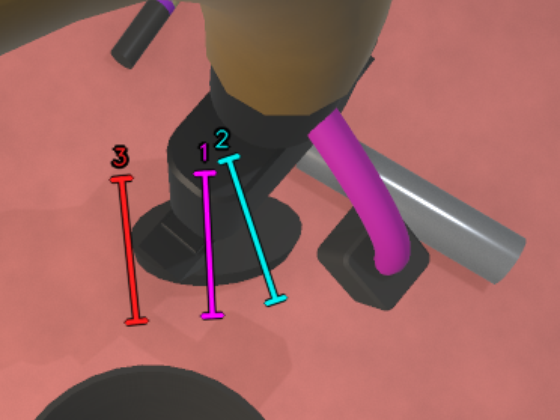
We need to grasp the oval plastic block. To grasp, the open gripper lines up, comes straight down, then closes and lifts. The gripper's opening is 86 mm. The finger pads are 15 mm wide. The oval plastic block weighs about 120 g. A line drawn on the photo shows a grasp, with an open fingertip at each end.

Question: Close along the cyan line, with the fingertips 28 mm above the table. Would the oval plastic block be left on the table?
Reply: No.
